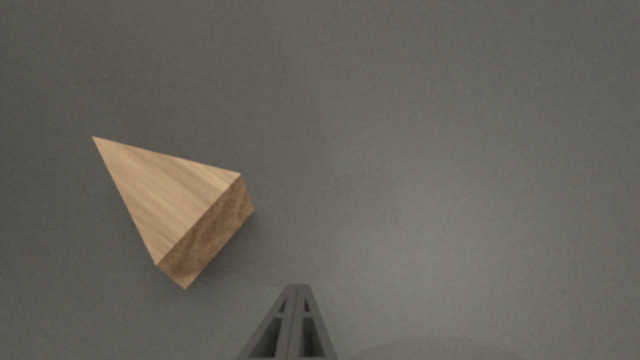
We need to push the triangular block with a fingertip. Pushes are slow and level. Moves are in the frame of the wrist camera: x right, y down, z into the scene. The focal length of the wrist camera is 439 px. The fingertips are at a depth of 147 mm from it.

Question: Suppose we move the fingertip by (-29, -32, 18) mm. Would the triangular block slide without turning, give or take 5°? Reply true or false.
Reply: false

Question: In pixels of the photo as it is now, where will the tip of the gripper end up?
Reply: (223, 204)

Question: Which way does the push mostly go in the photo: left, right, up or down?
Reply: up

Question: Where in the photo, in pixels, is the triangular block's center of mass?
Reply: (175, 207)

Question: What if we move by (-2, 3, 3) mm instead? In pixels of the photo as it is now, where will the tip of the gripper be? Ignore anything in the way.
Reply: (292, 311)

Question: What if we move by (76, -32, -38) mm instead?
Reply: (599, 216)

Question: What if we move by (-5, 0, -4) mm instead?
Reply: (282, 307)

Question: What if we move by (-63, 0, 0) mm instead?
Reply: (110, 303)

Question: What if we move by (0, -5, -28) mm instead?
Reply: (293, 314)
